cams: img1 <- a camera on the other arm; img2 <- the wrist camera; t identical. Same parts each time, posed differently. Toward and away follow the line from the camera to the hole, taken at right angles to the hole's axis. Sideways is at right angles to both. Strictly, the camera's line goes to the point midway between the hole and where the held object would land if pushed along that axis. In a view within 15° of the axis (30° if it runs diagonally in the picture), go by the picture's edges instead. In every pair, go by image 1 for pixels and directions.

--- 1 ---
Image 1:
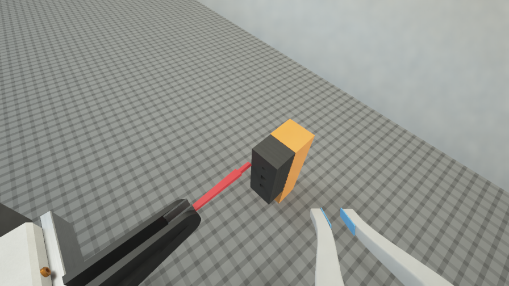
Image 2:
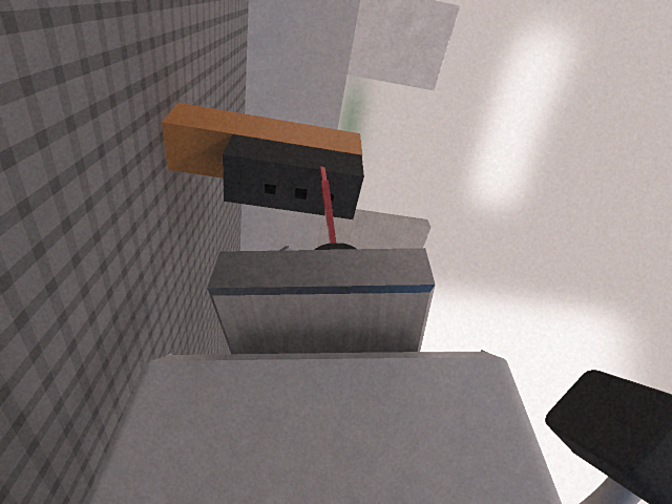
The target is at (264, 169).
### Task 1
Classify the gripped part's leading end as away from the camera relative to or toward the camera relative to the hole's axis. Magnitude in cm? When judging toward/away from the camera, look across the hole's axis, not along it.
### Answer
Away, 1.10 cm
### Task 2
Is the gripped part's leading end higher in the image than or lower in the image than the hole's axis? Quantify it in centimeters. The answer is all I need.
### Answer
Higher, 1.13 cm
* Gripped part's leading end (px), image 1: (249, 163)
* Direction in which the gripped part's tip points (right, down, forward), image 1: [0.66, -0.48, 0.57]

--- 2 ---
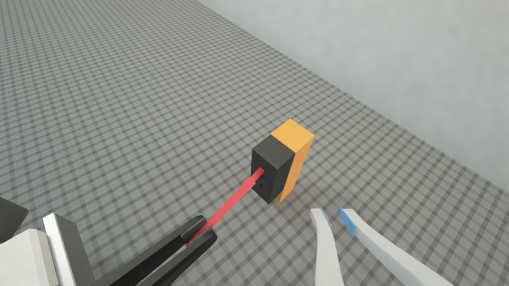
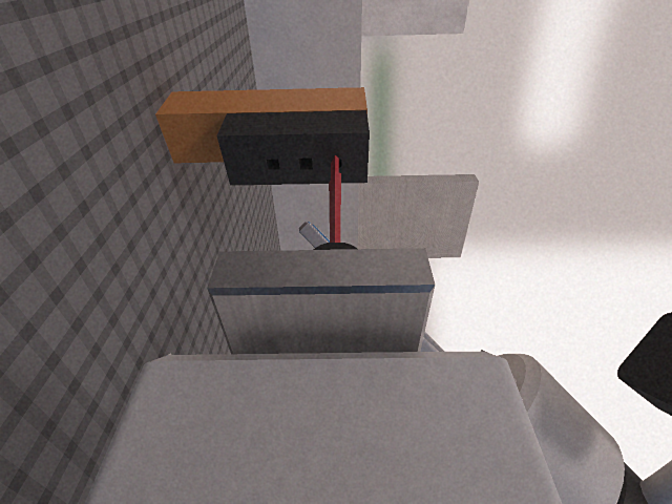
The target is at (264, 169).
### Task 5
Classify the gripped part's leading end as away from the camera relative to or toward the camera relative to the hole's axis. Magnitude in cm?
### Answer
Away, 0.21 cm
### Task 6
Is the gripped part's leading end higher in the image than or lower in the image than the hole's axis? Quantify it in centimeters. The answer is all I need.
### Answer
Higher, 0.12 cm
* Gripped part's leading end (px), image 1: (262, 169)
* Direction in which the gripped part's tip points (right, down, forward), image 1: [0.64, -0.58, 0.51]

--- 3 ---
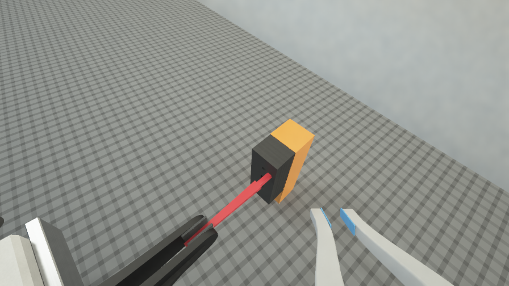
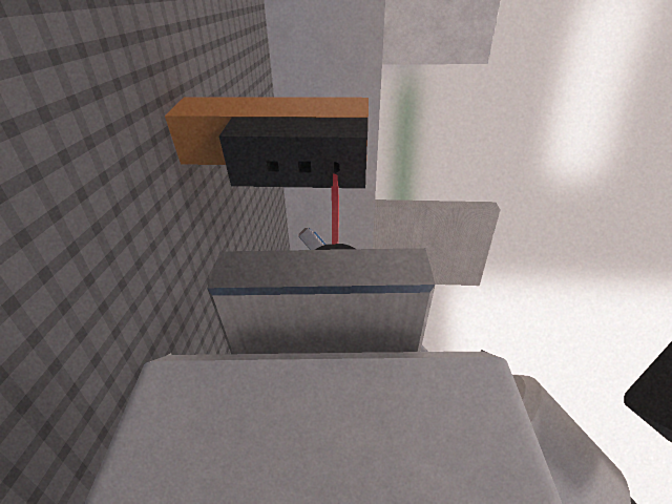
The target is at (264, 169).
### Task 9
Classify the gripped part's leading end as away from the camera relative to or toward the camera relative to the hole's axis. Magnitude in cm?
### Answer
Toward, 0.09 cm
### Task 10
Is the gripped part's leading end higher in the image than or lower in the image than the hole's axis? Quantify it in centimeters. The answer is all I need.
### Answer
Lower, 0.52 cm
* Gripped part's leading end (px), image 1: (269, 174)
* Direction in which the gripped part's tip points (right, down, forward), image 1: [0.70, -0.48, 0.52]
